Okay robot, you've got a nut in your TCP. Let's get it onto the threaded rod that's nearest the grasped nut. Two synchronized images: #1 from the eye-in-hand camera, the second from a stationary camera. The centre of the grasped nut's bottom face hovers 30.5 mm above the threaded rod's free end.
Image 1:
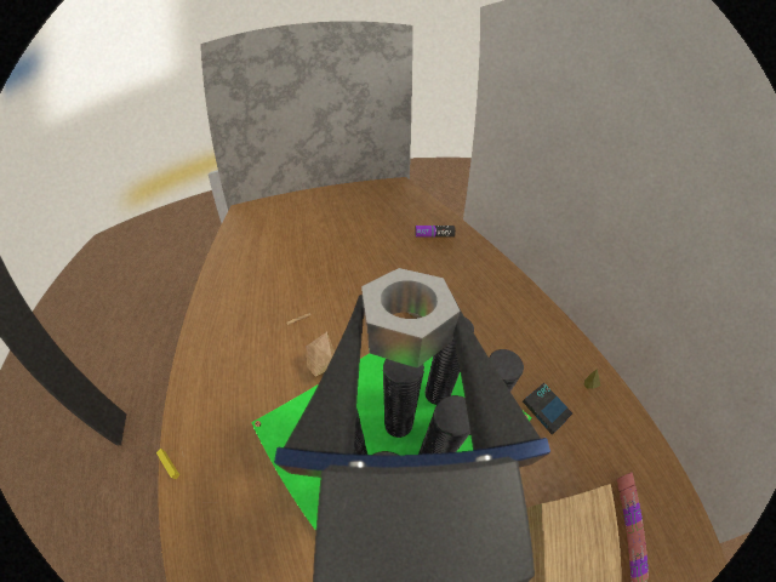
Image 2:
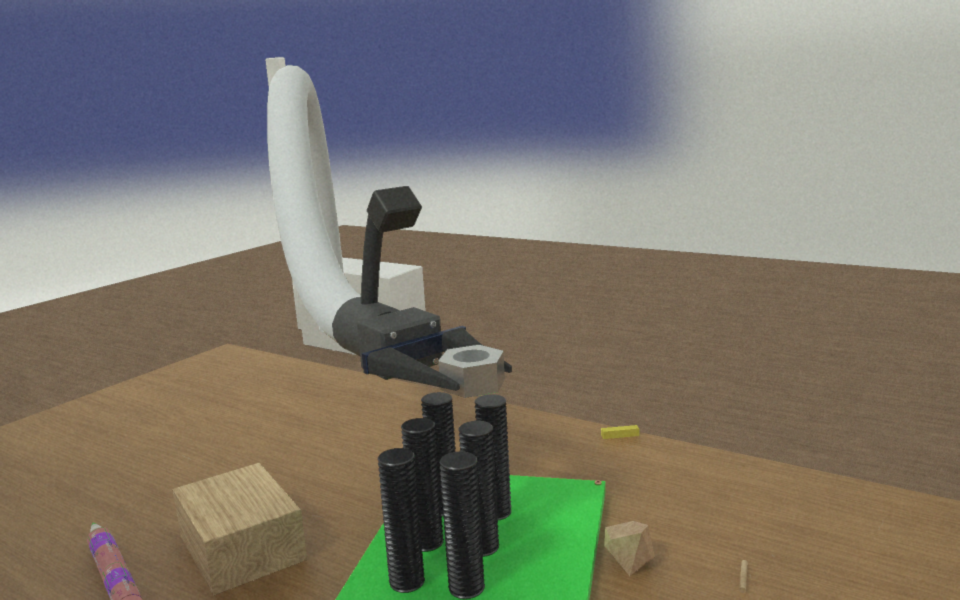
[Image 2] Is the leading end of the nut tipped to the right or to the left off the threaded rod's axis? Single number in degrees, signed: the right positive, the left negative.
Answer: 0.3
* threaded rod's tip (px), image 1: (403, 365)
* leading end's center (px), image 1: (406, 330)
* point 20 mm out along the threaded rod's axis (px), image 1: (405, 343)
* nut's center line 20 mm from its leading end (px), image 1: (409, 299)
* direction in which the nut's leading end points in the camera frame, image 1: [0.00, 0.76, 0.65]
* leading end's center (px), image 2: (473, 385)
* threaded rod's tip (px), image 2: (475, 427)
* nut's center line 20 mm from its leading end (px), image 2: (471, 356)
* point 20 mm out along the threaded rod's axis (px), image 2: (473, 399)
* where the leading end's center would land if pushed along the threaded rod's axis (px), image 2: (475, 427)
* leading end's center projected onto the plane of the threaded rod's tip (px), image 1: (403, 365)
